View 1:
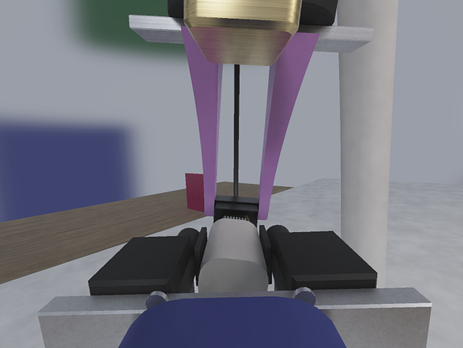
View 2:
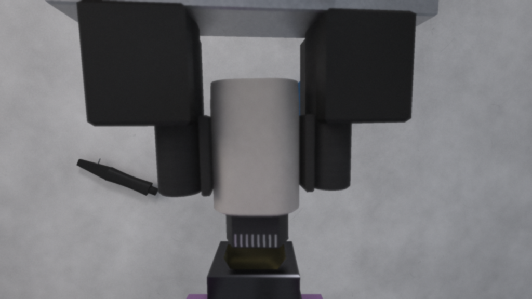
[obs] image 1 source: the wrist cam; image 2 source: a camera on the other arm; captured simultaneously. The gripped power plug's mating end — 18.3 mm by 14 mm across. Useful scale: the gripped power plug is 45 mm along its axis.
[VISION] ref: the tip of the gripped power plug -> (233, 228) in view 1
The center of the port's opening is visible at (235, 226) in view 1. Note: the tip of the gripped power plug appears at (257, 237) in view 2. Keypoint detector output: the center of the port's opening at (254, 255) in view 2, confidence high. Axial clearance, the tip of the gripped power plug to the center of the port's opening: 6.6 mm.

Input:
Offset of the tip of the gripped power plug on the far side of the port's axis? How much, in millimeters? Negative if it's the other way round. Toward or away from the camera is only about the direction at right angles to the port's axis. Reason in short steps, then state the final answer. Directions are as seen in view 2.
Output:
View 2: tip at (257, 237), port at (254, 255)
View 1: tip at (233, 228), port at (235, 226)
Let g be the gap along the axis, d the offset away from view 2's camera, and s the offset to the right in view 2
s ≈ 0.9 mm
In view 2 it looks 5.1 mm out along the axis: 0.88 g + 0.48 d = 5.1
In view 1 it looks 1.2 mm out along the axis: 0.39 g + 0.92 d = 1.2
Solving: g = 6.6 mm, d = -1.5 mm
=> -1.5
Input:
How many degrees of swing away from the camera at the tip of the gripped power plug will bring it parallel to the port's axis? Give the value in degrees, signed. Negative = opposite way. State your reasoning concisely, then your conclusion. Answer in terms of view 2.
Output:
If it were straight, the gripped power plug would be seen about 65° from end-on
It's seen about 66° from end-on
Its back end leans 66 - 65 = 1° away from the camera, so its tip points towards the camera
=> +1
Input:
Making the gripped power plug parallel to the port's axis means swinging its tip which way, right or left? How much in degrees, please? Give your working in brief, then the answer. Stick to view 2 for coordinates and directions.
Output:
Tip at (257, 237)
30 mm back along its center line: (255, 137)
If it were straight, that would be at (257, 137)
The difference has a component of 1.4 px left
At about 3.5 px/mm, that's 1.4 / 3.5 = 0.4 mm
Its back end leans asin(0.4 / 30) = 1° that way, so its tip points right
=> 1° left
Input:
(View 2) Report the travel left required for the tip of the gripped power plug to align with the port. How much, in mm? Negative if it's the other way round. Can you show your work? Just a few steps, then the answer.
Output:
Tip at (257, 237), port at (254, 255)
Gap along the axis ≈ 6.6 mm
Pushed straight in, it lands at (257, 258)
Its miss has a component of 2.8 px right
Scale that way ≈ 3.27 px/mm
Offset = 2.8 / 3.27 = 0.9 mm
=> +0.9
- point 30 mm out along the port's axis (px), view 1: (234, 253)
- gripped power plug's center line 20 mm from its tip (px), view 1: (233, 247)
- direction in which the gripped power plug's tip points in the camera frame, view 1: [0.02, -0.17, 0.99]
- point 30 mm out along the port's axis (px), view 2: (254, 159)
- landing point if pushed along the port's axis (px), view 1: (233, 224)
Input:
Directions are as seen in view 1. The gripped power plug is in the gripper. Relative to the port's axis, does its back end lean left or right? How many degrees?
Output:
1° right
